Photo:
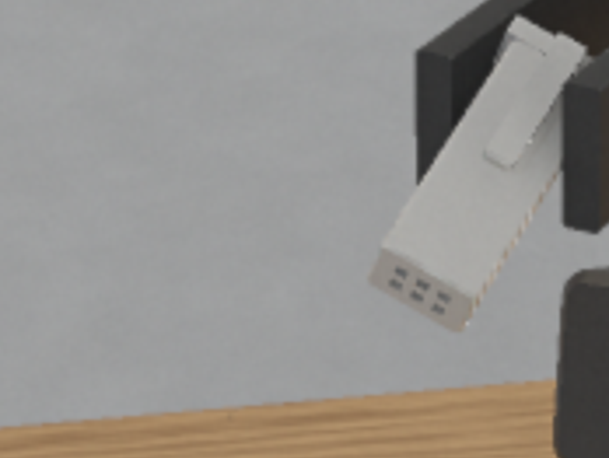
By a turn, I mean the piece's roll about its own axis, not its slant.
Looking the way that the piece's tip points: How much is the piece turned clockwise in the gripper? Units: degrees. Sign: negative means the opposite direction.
-28

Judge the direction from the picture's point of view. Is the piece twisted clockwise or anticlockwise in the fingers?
clockwise

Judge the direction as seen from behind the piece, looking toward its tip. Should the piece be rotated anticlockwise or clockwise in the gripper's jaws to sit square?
clockwise

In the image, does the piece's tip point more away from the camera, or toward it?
toward
